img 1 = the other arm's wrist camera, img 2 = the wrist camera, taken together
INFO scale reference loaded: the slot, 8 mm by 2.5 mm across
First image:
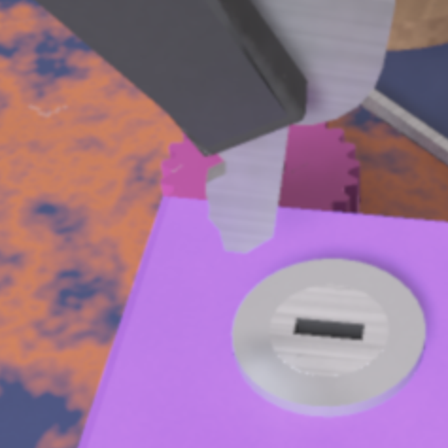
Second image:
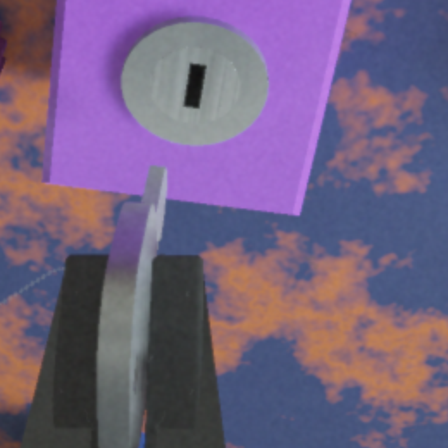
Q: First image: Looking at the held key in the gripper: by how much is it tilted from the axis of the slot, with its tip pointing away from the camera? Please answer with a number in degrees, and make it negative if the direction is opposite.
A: -1
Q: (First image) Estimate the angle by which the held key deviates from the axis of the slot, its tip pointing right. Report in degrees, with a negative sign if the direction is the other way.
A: -10
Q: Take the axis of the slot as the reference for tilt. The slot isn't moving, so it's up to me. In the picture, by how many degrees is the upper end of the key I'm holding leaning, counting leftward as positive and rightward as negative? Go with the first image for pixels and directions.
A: -10°
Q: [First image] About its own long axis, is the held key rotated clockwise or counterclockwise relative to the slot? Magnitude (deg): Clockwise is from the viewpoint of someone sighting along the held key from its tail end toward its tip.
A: counterclockwise, 7°
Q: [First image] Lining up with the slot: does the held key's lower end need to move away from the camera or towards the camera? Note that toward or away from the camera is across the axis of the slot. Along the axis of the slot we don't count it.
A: towards
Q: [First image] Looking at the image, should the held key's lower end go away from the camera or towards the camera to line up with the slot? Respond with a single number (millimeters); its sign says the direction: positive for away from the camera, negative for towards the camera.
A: -6
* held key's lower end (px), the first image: x=236, y=244
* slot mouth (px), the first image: x=329, y=329
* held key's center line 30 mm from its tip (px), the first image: x=261, y=16
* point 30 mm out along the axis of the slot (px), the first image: x=317, y=128
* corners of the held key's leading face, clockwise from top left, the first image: x=226, y=236, x=247, y=239, x=245, y=253, x=224, y=250
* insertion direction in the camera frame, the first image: [-0.04, 0.62, 0.78]
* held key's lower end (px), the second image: x=159, y=179
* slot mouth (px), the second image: x=194, y=86
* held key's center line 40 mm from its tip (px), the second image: x=117, y=387
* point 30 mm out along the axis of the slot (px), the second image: x=185, y=232
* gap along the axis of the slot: 9 mm
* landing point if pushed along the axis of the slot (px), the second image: x=163, y=139
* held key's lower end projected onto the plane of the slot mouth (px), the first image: x=243, y=298
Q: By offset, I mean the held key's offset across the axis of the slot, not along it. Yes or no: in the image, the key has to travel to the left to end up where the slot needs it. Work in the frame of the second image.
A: No
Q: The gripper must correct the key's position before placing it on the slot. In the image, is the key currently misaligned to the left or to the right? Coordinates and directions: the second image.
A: To the left
